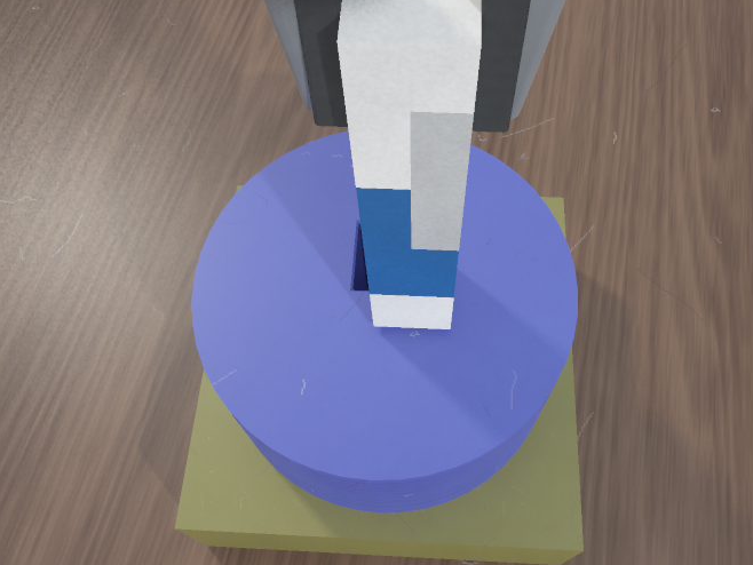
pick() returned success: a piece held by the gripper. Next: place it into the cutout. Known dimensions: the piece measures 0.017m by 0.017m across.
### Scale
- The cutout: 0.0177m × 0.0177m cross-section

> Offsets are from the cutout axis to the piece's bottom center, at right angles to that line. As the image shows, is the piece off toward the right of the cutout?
Yes
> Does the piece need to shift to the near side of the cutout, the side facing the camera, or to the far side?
far
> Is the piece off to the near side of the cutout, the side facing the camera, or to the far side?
near
